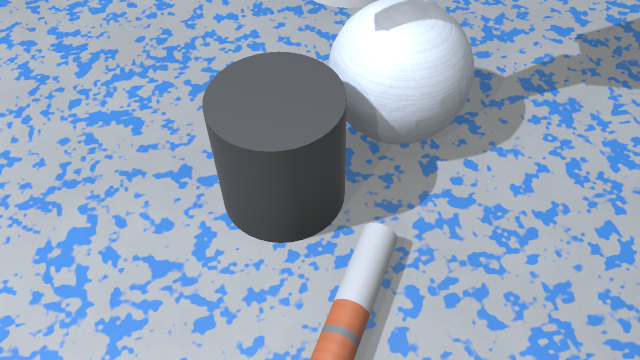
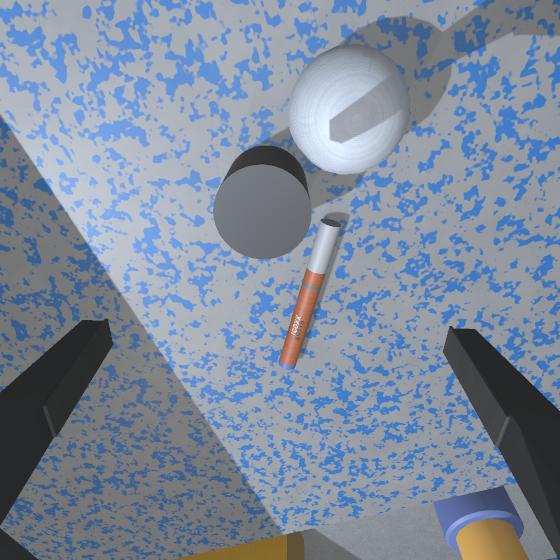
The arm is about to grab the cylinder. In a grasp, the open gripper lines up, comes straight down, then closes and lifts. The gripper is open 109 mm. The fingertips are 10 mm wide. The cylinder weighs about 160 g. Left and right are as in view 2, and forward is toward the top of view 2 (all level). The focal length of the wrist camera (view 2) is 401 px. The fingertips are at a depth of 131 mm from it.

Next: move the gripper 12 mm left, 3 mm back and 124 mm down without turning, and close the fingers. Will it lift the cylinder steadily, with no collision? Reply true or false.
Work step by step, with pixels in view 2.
Open fingertips: [170, 214] and [351, 218]
Their height above the table: 66 mm
Way in: clear.
Between the pads: nothing. They close 3 mm short of it.
Answer: false
